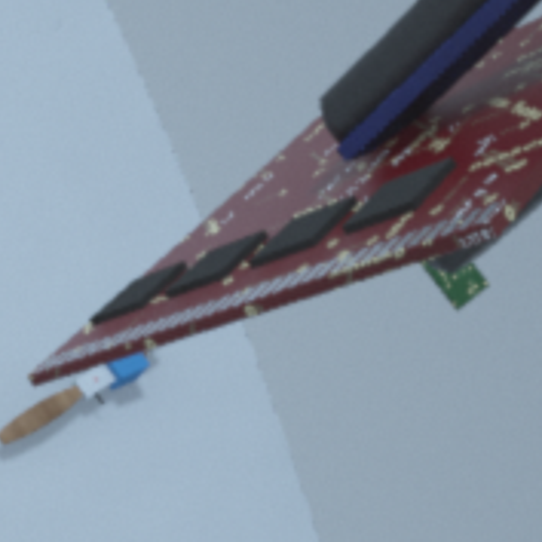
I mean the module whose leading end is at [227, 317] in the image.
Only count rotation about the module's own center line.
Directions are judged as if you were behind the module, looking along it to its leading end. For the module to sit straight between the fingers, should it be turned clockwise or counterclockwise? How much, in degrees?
clockwise, 18°
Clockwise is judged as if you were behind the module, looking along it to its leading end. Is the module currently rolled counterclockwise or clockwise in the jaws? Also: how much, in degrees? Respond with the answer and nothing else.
counterclockwise, 18°
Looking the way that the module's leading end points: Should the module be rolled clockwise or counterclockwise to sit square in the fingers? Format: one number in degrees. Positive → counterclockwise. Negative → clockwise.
-18
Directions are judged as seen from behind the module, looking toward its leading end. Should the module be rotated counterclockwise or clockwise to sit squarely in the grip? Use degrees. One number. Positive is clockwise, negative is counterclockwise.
+18
